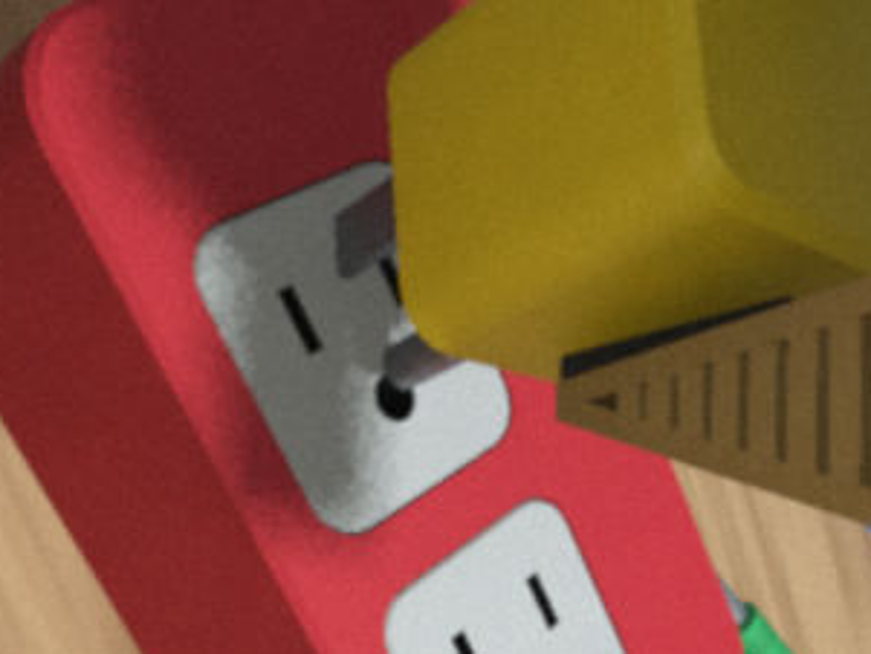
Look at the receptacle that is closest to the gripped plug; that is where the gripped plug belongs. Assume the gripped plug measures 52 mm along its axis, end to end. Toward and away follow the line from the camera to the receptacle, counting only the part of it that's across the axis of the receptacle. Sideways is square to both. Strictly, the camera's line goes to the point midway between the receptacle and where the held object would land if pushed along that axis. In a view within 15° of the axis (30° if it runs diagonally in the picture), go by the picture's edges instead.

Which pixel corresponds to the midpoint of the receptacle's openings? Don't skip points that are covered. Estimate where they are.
x=369, y=344
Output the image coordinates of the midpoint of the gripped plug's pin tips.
x=395, y=313
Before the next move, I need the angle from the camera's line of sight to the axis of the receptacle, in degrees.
37.1 degrees
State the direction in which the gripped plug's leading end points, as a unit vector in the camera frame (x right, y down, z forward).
[-0.69, 0.17, 0.70]
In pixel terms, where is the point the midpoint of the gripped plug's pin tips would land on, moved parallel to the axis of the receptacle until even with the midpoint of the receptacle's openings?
x=380, y=318
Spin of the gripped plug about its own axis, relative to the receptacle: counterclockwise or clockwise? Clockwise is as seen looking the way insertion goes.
clockwise
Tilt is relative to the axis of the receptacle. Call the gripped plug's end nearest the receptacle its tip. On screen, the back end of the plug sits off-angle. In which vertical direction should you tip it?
Down
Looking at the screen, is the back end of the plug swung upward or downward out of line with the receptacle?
upward
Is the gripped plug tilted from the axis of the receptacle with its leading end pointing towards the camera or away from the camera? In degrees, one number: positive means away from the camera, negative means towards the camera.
-3.8
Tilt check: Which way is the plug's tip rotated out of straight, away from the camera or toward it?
The tip is rotated 3.8° toward the camera.
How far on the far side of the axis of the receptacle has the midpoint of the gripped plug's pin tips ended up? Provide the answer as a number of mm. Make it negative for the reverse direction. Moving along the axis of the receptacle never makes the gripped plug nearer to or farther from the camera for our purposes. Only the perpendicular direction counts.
+2.4
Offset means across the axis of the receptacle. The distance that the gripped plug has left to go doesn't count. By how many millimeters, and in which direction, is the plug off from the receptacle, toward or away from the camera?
2.4 mm away from the camera
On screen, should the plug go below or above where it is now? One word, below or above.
below
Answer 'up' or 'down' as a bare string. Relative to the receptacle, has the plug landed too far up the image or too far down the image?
up
